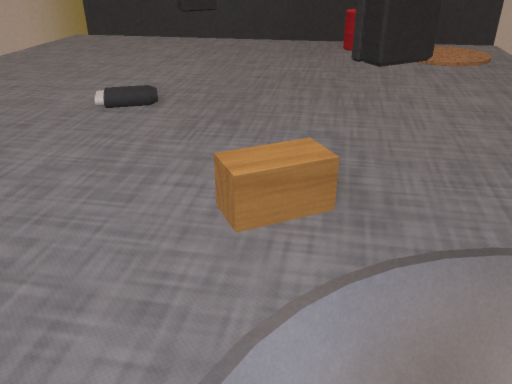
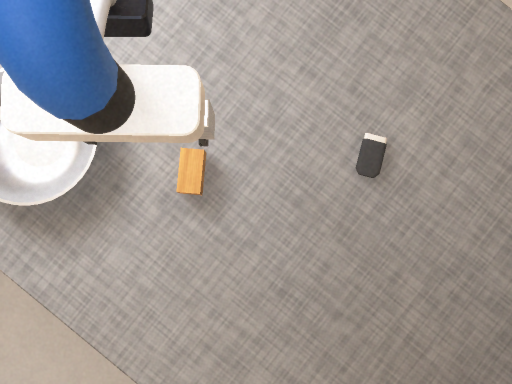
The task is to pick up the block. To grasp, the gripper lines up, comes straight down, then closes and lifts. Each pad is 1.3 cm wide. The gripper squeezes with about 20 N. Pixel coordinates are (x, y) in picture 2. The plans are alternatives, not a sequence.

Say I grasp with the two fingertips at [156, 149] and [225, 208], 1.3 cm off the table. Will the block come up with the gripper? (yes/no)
yes

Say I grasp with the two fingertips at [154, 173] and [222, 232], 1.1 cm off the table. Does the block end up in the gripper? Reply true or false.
false

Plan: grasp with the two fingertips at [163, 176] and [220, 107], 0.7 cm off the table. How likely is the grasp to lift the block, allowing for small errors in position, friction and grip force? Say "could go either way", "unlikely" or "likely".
unlikely

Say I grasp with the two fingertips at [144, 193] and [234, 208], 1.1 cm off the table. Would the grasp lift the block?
No

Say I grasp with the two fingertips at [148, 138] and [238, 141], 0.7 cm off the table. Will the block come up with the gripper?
No

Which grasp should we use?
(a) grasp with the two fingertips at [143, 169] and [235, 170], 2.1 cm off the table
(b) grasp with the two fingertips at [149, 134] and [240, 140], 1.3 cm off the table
(a)
